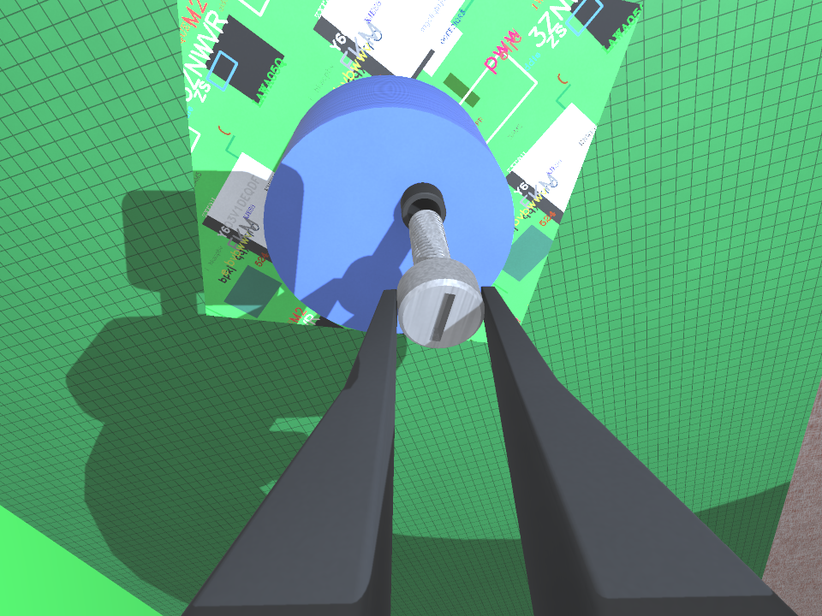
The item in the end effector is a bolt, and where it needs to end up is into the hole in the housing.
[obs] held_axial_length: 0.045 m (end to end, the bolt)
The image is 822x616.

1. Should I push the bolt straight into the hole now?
Yes. It's lined up and straight, so push it straight in.
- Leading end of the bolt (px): [425, 224]
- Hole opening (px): [424, 214]
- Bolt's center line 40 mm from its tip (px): [439, 305]
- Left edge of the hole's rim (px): [407, 217]
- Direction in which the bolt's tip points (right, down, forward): [-0.06, -0.59, 0.81]
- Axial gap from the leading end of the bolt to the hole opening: 6.7 mm
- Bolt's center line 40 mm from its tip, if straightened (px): [439, 305]
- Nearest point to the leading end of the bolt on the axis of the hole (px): [425, 224]
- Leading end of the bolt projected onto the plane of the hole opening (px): [423, 214]
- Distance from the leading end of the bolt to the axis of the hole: 0.1 mm
